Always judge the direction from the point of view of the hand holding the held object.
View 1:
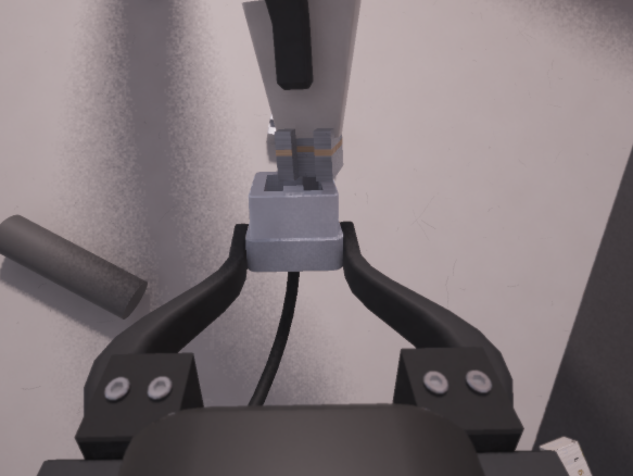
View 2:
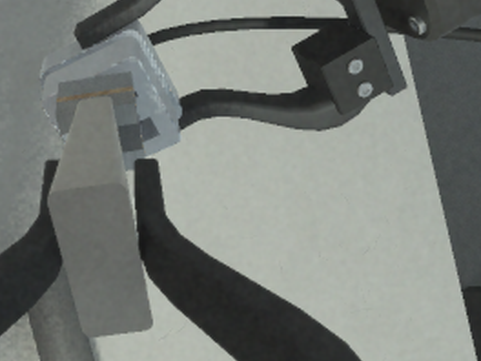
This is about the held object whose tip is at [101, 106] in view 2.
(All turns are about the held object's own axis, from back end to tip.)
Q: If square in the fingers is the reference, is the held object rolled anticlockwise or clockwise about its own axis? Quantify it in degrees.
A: 10 degrees anticlockwise
